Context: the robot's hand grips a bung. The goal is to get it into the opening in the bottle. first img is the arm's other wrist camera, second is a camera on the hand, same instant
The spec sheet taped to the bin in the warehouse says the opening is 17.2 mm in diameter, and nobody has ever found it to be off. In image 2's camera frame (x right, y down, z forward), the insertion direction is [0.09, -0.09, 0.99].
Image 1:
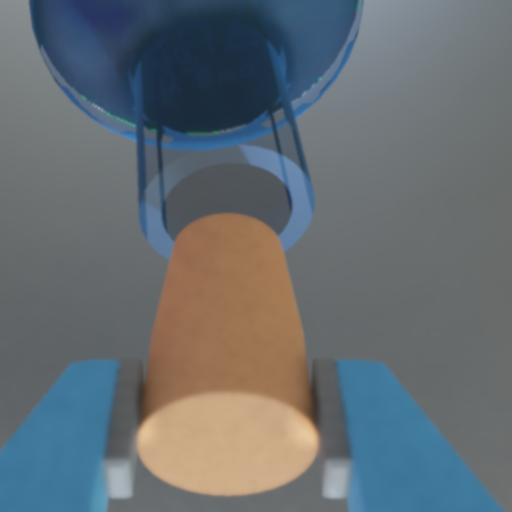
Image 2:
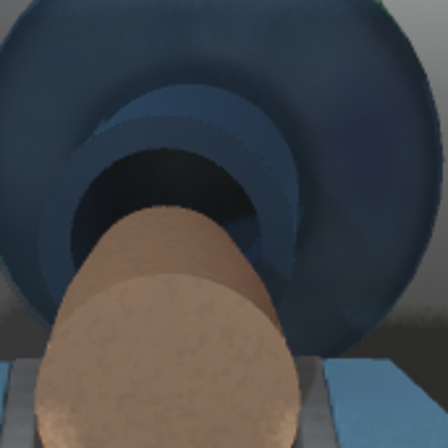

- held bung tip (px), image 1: [227, 255]
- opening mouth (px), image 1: [227, 212]
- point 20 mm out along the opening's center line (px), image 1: [244, 335]
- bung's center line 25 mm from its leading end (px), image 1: [227, 428]
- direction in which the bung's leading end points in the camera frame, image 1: [0.00, -0.68, 0.74]
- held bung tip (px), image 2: [166, 284]
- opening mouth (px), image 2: [165, 244]
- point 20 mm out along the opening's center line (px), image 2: [140, 296]
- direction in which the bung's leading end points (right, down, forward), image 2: [-0.01, -0.15, 0.99]
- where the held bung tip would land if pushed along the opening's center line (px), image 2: [175, 262]
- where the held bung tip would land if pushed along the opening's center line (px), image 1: [220, 204]

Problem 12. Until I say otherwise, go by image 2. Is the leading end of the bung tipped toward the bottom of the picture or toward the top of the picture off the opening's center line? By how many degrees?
up, 3.6°

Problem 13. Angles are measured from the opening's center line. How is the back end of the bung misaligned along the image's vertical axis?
Tilted down

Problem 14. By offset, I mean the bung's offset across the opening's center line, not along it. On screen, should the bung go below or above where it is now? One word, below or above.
above

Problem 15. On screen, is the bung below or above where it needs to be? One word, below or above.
below

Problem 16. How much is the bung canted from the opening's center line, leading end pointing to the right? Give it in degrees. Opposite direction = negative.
-5.7

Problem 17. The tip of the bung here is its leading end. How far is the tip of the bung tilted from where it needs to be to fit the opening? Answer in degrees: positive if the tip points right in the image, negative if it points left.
-5.7°
